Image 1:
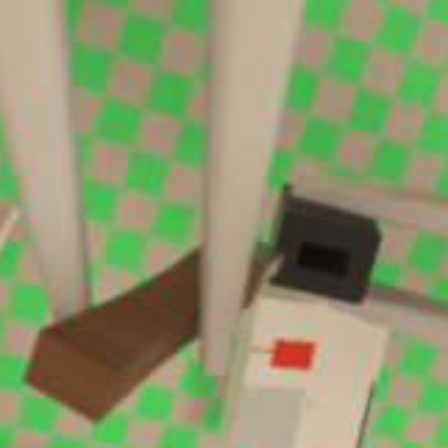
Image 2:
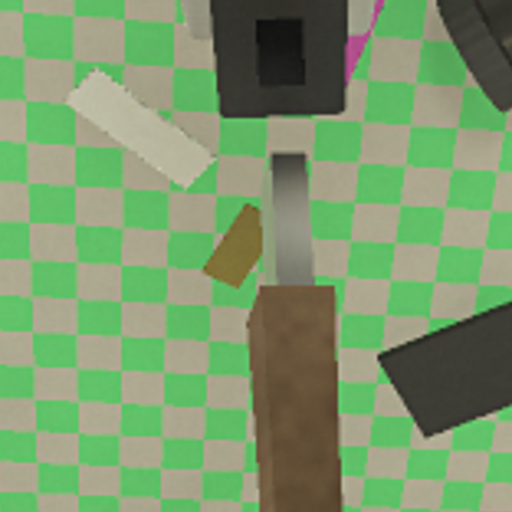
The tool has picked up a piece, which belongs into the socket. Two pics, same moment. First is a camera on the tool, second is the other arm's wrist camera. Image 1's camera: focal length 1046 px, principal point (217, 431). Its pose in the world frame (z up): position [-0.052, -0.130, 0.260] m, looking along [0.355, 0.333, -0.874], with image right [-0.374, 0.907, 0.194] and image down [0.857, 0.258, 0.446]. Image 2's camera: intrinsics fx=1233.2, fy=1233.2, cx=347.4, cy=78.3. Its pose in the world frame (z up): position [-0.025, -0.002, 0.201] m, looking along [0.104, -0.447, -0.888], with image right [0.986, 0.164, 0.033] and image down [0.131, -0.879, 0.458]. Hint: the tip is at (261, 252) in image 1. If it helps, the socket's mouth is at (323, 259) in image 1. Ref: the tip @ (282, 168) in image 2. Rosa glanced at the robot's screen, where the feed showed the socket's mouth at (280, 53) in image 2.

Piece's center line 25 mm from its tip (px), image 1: (209, 285)
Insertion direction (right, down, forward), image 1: [0.05, -0.43, 0.90]
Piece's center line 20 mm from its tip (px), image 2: (292, 350)
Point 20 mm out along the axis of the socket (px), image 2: (285, 192)
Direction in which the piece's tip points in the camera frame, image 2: [-0.07, -0.86, 0.50]
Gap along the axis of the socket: 5.6 mm
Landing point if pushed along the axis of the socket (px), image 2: (281, 132)
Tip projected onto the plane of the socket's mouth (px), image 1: (261, 243)
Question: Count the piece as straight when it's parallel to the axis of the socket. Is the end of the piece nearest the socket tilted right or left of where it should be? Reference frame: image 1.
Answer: right
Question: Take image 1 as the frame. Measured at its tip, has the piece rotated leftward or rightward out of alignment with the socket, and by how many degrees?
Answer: Rightward, 18°
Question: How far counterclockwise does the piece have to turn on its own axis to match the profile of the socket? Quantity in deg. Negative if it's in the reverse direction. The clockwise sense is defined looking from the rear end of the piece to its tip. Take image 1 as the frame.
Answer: 10
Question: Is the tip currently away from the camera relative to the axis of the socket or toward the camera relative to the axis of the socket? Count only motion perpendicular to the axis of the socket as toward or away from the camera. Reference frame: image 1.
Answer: Toward
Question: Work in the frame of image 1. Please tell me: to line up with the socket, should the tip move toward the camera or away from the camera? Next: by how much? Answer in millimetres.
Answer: Away, 3.7 mm
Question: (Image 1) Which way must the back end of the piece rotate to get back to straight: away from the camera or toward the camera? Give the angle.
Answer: Away from the camera, 5°
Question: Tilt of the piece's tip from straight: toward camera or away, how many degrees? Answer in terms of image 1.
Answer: Away, 5°
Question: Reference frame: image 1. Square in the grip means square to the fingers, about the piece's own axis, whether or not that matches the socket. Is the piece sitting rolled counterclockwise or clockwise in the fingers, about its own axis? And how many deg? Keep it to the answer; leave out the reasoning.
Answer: Clockwise, 23 degrees
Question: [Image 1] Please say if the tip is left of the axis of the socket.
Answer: Yes
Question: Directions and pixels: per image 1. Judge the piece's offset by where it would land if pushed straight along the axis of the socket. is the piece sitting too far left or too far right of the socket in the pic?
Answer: too far left
